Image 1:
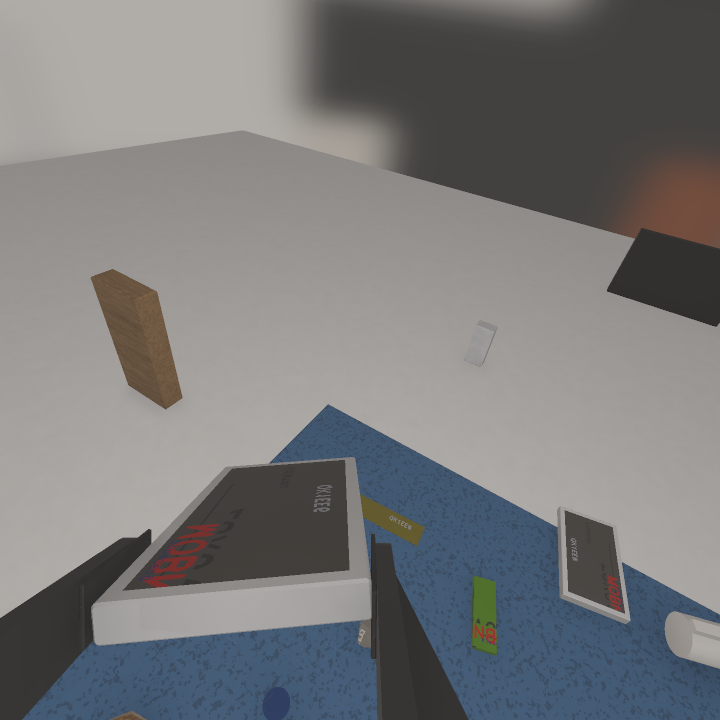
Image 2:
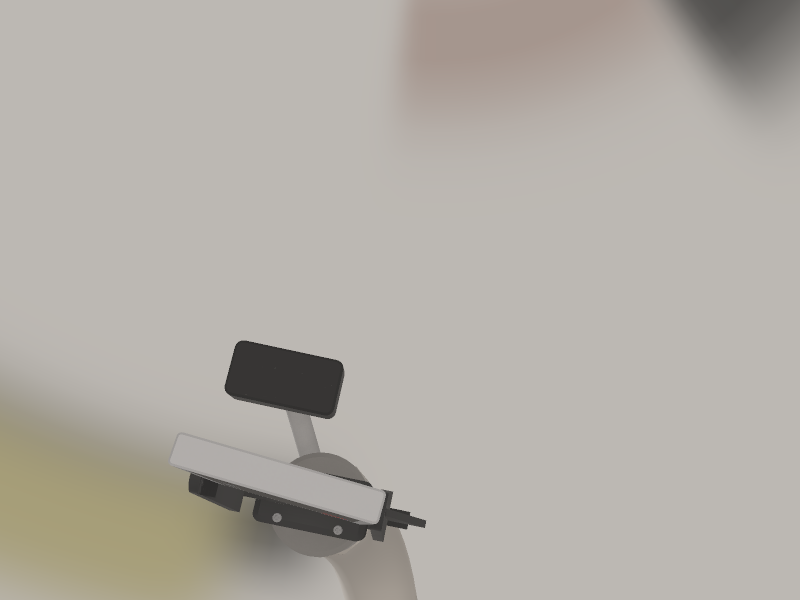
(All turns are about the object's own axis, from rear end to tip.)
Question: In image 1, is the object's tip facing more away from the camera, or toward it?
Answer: Away

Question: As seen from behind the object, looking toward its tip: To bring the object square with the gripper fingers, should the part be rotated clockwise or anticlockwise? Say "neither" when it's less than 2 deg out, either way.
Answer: Clockwise

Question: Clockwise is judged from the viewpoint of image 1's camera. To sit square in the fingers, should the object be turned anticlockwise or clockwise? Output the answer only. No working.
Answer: Clockwise

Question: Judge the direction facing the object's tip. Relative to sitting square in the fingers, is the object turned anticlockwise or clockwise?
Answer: Clockwise

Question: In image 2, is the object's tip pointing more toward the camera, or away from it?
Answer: Toward
